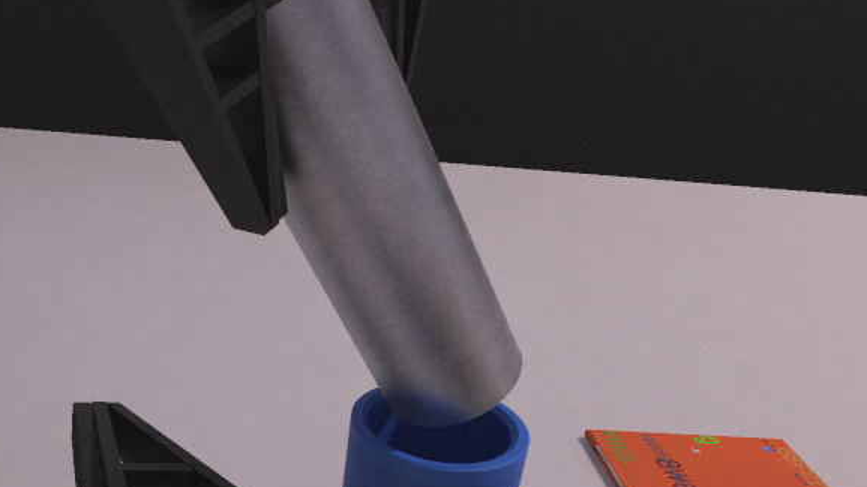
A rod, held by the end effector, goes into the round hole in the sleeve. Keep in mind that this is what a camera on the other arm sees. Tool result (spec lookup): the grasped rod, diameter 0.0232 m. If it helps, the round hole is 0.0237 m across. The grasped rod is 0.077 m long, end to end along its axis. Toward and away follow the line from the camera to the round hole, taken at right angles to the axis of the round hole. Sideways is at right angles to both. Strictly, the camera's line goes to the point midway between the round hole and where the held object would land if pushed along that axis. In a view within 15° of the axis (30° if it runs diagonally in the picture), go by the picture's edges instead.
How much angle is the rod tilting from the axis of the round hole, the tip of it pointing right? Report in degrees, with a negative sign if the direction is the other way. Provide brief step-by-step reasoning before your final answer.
Tip at [455, 383]
50 mm back along its center line: [338, 147]
If it were straight, that would be at [509, 84]
The difference has a component of 153.5 px left
At about 7.16 px/mm, that's 153.5 / 7.16 = 21.4 mm
Its top leans asin(21.4 / 50) = 25° that way, so its tip points right
=> 25

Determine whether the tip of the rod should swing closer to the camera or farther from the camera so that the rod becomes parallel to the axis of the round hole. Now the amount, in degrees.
closer, 20°

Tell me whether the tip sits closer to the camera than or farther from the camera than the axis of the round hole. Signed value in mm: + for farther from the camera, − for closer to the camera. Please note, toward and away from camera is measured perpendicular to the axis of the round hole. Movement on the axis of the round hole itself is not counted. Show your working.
Tip at [455, 383], round hole at [438, 421]
Gap along the axis ≈ 5.2 mm
Pushed straight in, it lands at [451, 409]
Its miss has a component of 13.7 px farther from the camera
Scale that way ≈ 2.84 px/mm
Offset = 13.7 / 2.84 = 4.8 mm
=> 4.8

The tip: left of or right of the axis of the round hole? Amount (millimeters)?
right, 1.7 mm
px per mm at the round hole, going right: 6.2
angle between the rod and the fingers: 19°
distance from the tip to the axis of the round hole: 5.1 mm
